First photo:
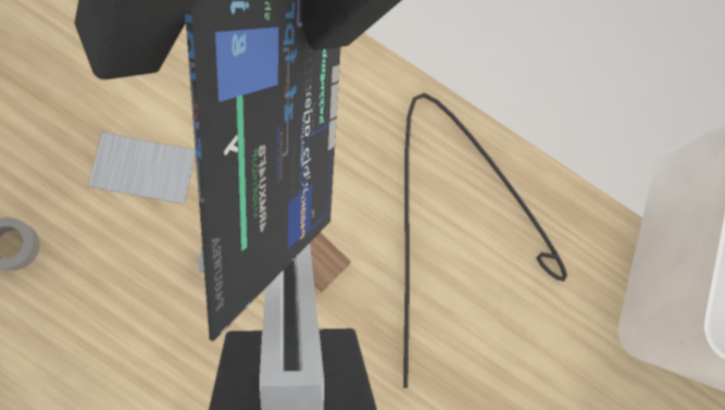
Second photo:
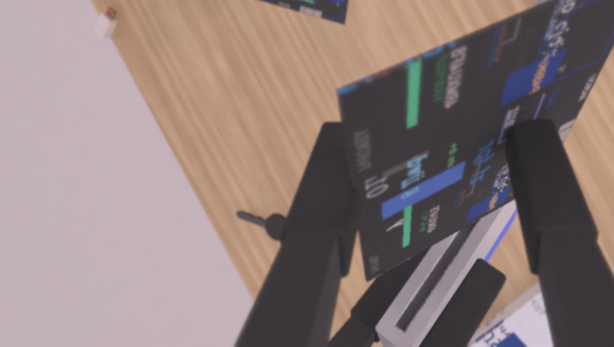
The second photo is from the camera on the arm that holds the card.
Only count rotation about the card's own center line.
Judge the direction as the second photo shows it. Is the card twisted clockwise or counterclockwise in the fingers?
Counterclockwise
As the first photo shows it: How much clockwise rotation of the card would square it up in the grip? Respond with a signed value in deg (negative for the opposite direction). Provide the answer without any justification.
29
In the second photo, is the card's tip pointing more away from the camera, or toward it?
Away
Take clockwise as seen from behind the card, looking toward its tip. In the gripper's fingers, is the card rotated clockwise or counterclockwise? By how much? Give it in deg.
Counterclockwise, 29 degrees
